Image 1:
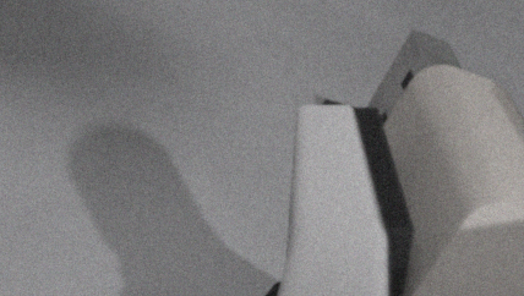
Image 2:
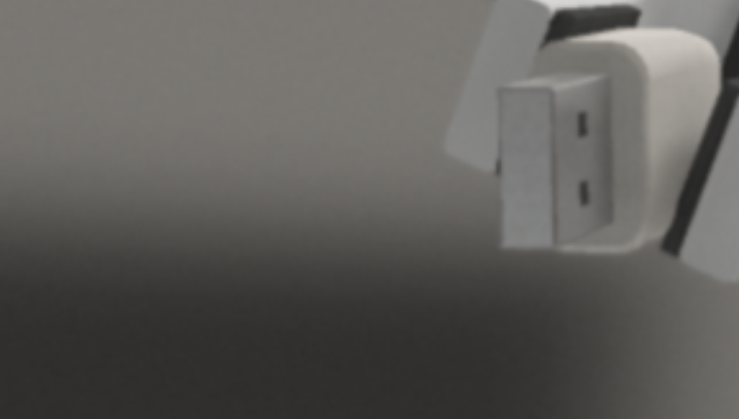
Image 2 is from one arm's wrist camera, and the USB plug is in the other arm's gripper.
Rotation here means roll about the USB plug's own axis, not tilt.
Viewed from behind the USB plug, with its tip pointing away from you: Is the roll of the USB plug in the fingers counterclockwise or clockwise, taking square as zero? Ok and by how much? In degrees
22° clockwise
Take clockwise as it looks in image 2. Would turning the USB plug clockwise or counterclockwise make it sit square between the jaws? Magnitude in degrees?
22° clockwise
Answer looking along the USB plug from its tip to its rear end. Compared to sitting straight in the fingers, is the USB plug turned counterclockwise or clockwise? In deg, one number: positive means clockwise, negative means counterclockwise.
-22
